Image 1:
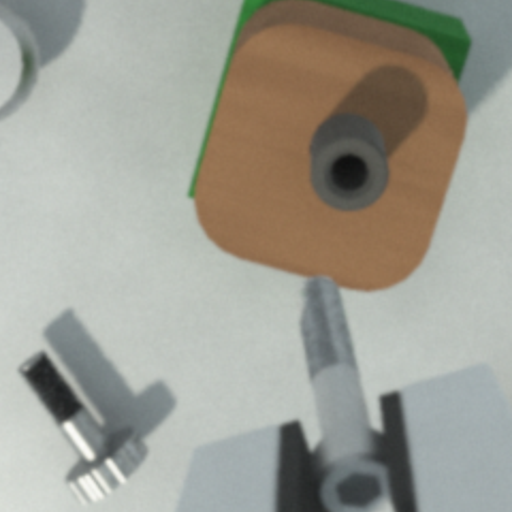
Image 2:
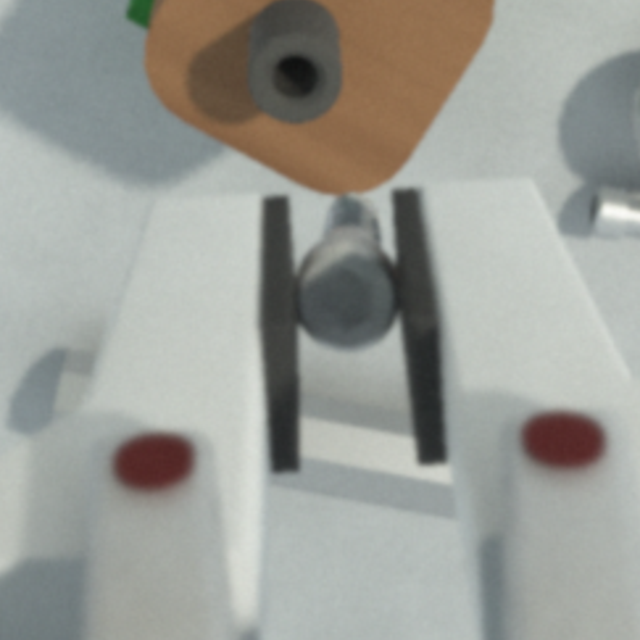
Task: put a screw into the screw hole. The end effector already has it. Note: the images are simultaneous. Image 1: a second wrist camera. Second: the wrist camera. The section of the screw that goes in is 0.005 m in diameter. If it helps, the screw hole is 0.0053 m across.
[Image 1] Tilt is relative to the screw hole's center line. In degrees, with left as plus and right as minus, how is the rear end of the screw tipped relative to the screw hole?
-6°

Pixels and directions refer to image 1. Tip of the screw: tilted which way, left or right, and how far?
6° to the left

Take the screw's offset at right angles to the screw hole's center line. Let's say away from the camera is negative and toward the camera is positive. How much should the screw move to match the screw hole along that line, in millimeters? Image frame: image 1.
+2.5 mm

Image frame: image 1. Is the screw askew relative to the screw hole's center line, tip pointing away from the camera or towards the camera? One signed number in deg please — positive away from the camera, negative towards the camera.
-15

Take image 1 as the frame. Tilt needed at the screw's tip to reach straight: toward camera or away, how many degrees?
Away, 15°
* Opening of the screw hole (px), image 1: [349, 174]
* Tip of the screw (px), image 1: [317, 293]
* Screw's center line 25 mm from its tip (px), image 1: [351, 454]
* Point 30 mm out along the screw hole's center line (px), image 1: [357, 249]
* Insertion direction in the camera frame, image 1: [0.02, -0.19, 0.98]
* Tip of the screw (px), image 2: [353, 219]
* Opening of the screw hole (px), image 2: [295, 80]
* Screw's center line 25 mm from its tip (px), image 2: [347, 285]
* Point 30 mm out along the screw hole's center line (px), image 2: [296, 203]
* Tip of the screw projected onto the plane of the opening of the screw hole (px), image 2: [340, 66]
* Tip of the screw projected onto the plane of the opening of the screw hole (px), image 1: [315, 194]

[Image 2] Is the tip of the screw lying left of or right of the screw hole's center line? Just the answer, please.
Right

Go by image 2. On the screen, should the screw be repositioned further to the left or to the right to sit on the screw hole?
It should be repositioned further to the left.
